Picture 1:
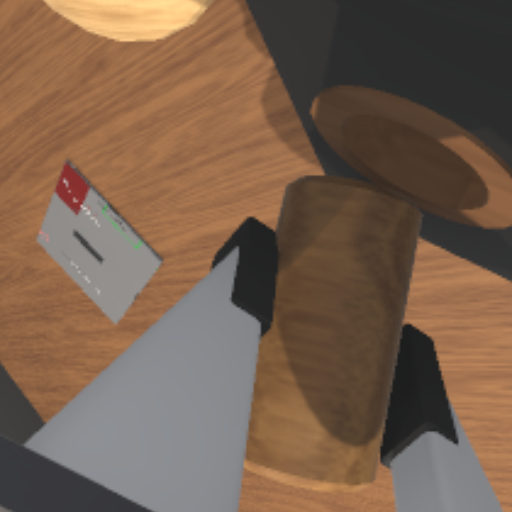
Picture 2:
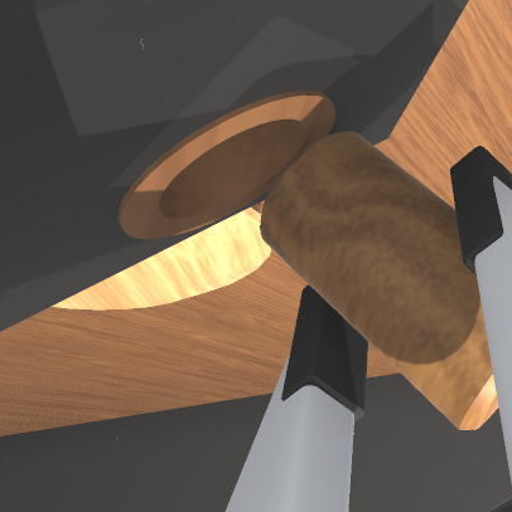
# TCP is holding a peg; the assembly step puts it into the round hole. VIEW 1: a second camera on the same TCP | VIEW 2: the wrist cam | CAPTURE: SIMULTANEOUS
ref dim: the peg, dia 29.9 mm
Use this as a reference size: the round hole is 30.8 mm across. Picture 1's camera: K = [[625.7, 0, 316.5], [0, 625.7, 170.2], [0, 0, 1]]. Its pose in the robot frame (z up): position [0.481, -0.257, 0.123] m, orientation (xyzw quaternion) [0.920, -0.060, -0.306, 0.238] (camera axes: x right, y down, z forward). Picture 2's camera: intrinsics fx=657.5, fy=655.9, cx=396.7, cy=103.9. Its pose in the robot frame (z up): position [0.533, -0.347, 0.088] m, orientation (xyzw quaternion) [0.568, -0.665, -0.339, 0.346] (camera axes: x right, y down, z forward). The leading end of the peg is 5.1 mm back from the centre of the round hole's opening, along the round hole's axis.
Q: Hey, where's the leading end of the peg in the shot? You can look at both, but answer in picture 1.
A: (355, 194)

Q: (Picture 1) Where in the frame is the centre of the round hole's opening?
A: (412, 164)

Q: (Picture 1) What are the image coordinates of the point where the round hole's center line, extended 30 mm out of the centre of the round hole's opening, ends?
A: (333, 304)

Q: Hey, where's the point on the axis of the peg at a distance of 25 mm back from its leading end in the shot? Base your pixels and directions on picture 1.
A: (331, 309)

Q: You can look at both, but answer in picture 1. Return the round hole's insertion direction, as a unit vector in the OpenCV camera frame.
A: [0.50, -0.82, 0.28]

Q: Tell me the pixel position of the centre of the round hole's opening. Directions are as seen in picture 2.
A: (236, 170)

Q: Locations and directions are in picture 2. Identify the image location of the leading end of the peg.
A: (309, 184)

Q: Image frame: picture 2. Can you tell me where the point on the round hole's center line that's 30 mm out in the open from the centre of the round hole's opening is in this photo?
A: (320, 306)

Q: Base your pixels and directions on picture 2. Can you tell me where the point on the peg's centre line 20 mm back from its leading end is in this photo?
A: (376, 242)

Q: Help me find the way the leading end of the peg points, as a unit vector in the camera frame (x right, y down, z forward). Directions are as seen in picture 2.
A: [-0.73, -0.53, 0.43]

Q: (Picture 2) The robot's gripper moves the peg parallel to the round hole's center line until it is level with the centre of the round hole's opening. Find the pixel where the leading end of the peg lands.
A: (297, 165)

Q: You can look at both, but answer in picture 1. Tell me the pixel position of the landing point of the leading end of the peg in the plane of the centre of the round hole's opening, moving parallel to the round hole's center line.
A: (366, 174)

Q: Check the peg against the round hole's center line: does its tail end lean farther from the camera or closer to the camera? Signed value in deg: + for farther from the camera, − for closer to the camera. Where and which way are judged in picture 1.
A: 3

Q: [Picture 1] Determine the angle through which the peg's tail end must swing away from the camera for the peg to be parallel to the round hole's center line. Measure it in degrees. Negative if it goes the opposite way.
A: -3

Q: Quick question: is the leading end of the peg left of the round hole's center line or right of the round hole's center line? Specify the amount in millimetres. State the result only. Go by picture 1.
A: 7 mm left

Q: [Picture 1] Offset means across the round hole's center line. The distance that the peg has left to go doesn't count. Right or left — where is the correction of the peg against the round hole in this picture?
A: Right

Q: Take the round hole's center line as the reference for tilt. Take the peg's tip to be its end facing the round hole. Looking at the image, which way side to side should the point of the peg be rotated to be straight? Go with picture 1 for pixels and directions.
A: Right

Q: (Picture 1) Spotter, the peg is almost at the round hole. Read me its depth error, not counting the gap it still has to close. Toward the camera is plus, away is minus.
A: -19 mm

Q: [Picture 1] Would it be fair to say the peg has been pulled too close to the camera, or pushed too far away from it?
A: pushed
